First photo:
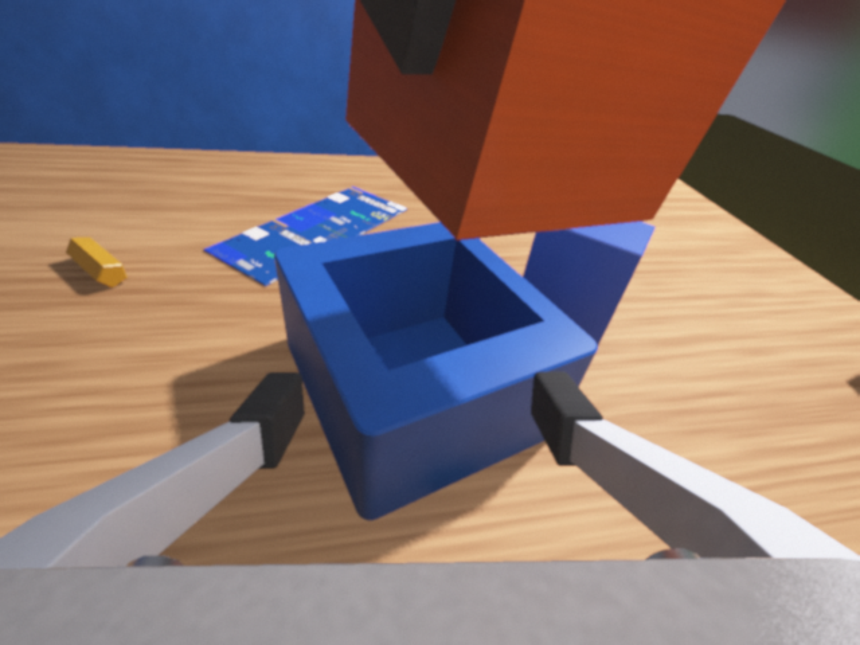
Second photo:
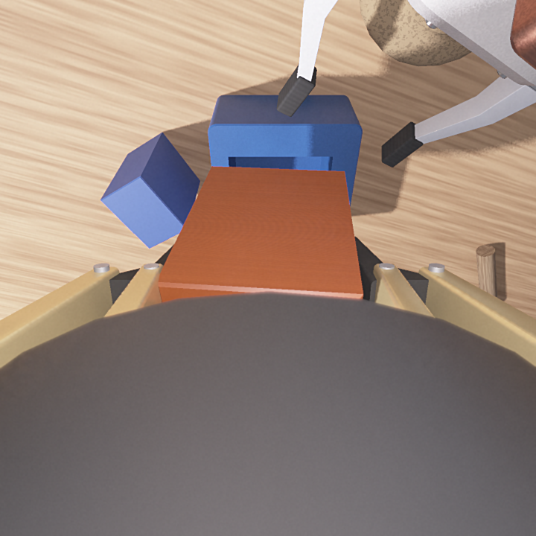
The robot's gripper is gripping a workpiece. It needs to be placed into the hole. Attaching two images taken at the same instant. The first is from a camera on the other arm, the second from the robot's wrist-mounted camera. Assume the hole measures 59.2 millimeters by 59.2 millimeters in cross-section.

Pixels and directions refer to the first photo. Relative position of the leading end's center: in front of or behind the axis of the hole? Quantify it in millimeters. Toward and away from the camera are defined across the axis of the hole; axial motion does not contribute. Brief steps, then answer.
The first photo: leading end at (493, 171), hole at (428, 290)
The second photo: leading end at (276, 224), hole at (279, 201)
Let g be the gap along the axis, d the offset away from the first photo's camera, and s the offset to the right in the first photo
s ≈ 13.4 mm
In the first photo it looks 32.2 mm out along the axis: 0.81 g + 0.59 d - 0.03 s = 32.2
In the second photo it looks -1.8 mm across the axis (right is positive): -0.62 d - 0.78 s = -1.8
Solving: g = 50.4 mm, d = -14.0 mm
So: 14.0 mm in front
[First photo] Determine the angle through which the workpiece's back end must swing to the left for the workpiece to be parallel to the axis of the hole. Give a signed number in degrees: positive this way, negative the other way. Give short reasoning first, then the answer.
Leading end at (493, 171)
30 mm back along its center line: (535, 35)
If it were straight, that would be at (521, 32)
The difference has a component of 15.1 px to the right
At about 4.75 px/mm, that's 15.1 / 4.75 = 3.2 mm
Its back end leans asin(3.2 / 30) = 6° that way, so its leading end points to the left
So: 6
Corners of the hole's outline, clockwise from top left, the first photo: (321, 262), (456, 237), (545, 321), (386, 371)
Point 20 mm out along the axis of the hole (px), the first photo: (434, 241)
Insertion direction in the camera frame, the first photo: [-0.10, 0.76, 0.65]
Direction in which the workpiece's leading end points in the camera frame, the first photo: [-0.21, 0.74, 0.64]
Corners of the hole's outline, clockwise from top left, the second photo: (228, 156), (332, 156), (323, 239), (234, 239)
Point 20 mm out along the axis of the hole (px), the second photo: (280, 220)
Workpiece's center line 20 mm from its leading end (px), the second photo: (273, 248)
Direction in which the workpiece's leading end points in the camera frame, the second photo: [0.09, -0.62, 0.78]
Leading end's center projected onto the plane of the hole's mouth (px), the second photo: (275, 173)
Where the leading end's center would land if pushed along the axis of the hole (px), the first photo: (463, 321)
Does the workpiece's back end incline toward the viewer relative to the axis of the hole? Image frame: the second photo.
Yes
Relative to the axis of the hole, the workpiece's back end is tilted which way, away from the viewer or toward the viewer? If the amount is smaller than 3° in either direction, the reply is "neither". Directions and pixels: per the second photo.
Toward
